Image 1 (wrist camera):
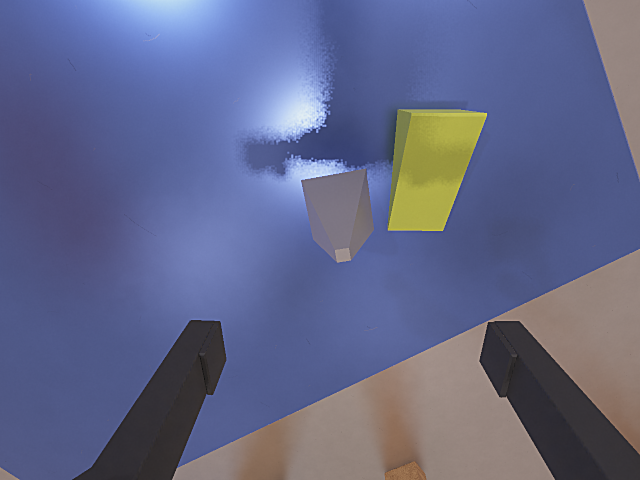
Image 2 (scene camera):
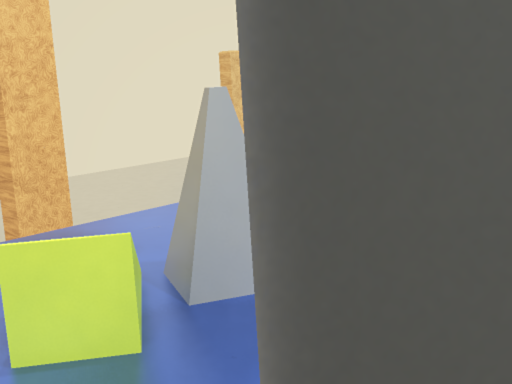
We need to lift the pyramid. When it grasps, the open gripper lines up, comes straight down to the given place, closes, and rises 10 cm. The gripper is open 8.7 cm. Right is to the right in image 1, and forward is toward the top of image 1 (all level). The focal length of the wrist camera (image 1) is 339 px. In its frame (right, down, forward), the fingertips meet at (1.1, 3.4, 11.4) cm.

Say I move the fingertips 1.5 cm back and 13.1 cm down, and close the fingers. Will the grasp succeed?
Yes.

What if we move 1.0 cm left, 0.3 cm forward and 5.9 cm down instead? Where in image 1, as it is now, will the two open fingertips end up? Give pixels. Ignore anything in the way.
(237, 254) and (414, 254)

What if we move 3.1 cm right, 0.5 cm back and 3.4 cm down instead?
(317, 298) and (519, 298)

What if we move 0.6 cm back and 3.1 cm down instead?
(246, 302) and (450, 302)
